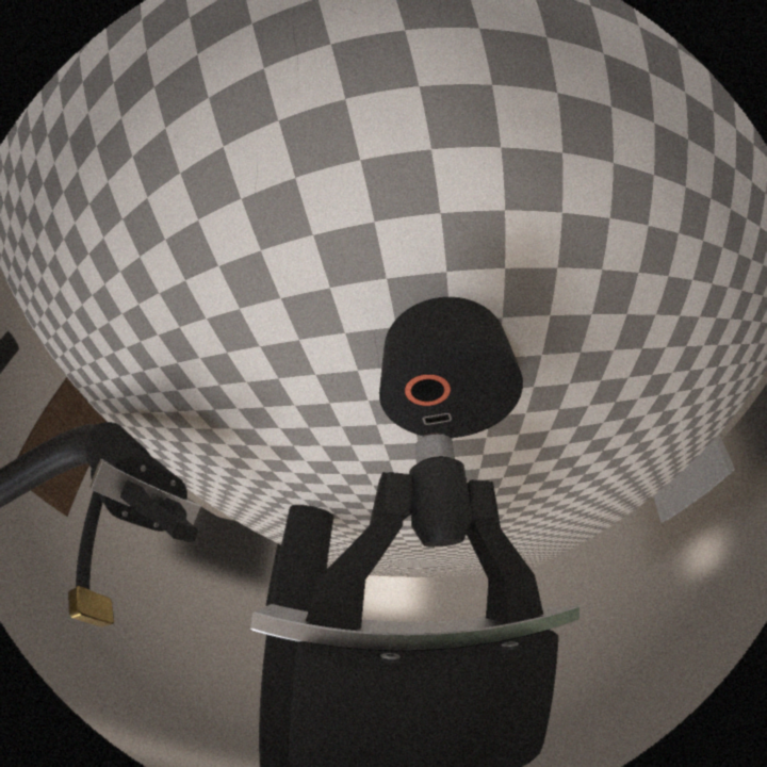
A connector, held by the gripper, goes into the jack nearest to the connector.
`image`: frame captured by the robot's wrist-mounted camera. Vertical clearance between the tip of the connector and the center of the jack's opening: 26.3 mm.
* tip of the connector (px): [433, 439]
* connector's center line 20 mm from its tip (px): [438, 485]
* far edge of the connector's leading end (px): [433, 446]
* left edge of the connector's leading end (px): [420, 441]
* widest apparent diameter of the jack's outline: 34 px
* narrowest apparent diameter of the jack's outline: 23 px
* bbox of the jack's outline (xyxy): [410, 378, 444, 401]
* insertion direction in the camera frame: [0.07, -0.72, 0.69]
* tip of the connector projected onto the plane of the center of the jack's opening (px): [430, 391]
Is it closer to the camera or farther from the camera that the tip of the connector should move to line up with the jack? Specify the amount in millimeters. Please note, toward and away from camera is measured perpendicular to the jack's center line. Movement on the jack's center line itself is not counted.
1 mm closer
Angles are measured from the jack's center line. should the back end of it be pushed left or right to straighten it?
left
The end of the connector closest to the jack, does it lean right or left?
It leans left.
